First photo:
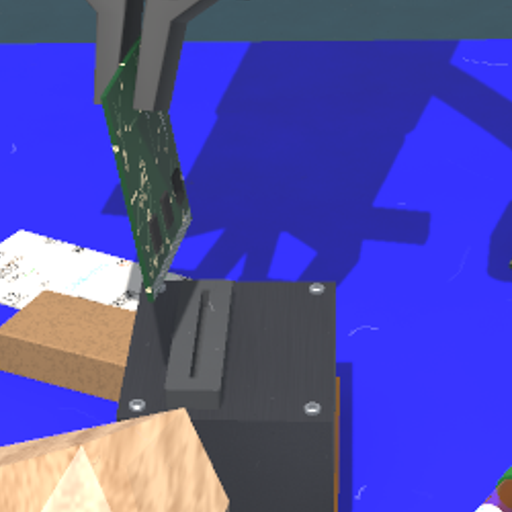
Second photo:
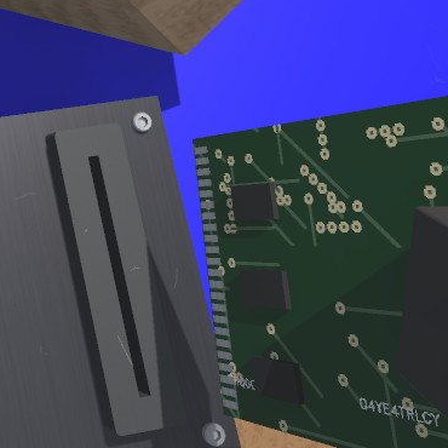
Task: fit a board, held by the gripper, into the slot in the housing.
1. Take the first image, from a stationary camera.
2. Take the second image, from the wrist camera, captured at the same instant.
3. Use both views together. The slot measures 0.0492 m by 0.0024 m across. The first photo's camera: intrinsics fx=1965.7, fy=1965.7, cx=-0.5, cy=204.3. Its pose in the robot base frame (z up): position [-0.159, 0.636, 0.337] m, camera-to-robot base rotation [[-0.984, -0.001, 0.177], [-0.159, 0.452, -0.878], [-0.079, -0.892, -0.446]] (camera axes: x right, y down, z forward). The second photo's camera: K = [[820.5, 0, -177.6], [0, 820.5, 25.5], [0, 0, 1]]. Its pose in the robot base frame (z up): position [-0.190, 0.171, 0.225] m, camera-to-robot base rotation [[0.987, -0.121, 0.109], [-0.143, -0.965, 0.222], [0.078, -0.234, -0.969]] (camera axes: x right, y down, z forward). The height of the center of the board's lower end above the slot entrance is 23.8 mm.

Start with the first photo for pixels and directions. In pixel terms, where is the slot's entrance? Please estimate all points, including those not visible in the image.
[200, 332]

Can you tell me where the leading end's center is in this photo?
[171, 259]

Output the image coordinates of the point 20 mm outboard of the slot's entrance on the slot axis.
[197, 270]

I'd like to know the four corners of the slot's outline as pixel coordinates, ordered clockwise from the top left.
[201, 290], [209, 290], [198, 377], [189, 377]

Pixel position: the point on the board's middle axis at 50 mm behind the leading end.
[134, 98]

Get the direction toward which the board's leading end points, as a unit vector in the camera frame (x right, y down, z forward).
[0.23, 0.88, 0.40]

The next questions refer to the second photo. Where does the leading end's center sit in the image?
[210, 271]

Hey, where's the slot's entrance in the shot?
[118, 272]

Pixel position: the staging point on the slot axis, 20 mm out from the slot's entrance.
[164, 278]

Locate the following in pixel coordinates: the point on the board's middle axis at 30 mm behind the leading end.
[346, 279]

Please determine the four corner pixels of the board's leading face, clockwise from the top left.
[191, 141], [199, 141], [230, 410], [222, 411]

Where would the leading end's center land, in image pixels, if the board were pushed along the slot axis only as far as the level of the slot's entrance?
[150, 264]

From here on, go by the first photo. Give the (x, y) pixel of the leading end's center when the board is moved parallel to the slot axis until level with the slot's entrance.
[174, 332]

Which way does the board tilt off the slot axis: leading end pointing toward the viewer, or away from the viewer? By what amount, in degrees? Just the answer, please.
toward, 1°

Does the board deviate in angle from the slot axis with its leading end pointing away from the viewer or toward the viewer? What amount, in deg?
toward, 1°

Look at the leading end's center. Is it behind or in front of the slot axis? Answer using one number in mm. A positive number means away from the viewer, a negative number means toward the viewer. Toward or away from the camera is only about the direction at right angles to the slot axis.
0.2

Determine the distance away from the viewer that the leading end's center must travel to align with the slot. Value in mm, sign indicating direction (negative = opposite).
-0.2

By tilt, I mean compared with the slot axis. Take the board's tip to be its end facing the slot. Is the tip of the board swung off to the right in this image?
Yes.

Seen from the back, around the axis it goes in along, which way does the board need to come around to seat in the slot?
Counterclockwise

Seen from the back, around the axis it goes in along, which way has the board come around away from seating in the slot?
Clockwise

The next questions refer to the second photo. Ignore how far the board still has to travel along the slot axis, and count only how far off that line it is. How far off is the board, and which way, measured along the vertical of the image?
2.3 mm toward the top

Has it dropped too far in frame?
No

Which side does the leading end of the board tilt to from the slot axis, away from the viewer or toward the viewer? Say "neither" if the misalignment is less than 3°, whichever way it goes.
toward

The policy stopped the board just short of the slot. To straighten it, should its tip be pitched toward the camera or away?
Its tip should be pitched away from the camera.
